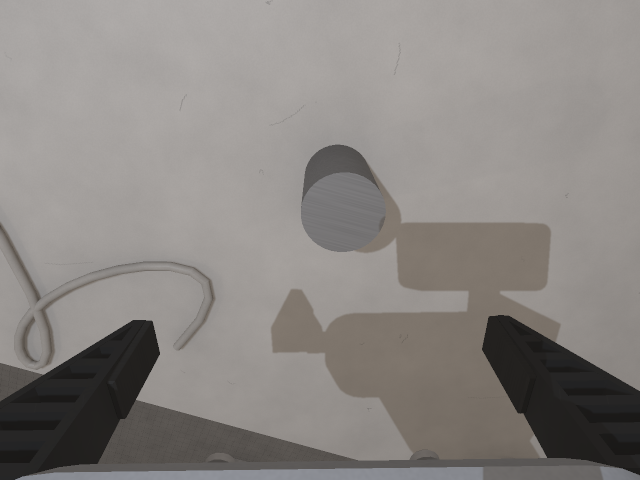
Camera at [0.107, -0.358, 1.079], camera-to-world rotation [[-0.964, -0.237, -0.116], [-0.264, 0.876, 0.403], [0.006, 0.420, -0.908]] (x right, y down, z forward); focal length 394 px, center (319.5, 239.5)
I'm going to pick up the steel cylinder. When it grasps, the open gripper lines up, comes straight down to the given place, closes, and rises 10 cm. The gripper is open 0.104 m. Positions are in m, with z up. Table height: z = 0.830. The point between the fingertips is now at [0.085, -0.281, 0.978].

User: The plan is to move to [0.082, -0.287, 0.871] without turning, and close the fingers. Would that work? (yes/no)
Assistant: yes

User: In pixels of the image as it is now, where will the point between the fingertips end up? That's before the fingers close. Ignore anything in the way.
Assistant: [328, 206]

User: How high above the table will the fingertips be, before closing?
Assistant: 0.041 m

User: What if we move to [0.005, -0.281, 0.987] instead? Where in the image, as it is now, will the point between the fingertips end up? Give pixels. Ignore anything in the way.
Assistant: [561, 405]

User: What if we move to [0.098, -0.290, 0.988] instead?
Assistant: [285, 324]
